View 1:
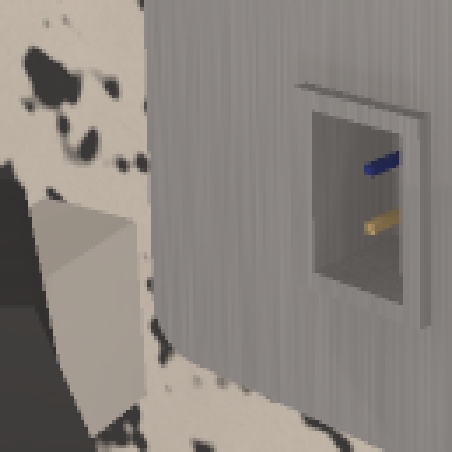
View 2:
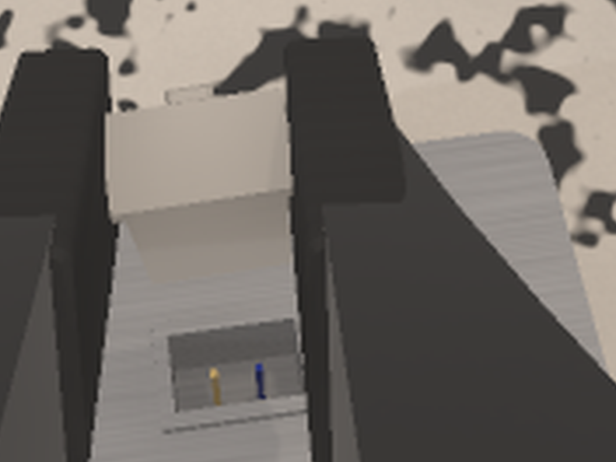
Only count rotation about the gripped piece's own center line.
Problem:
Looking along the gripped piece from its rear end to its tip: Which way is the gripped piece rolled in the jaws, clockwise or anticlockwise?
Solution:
Anticlockwise
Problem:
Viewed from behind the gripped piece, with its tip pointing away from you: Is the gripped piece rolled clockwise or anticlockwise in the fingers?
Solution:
Anticlockwise
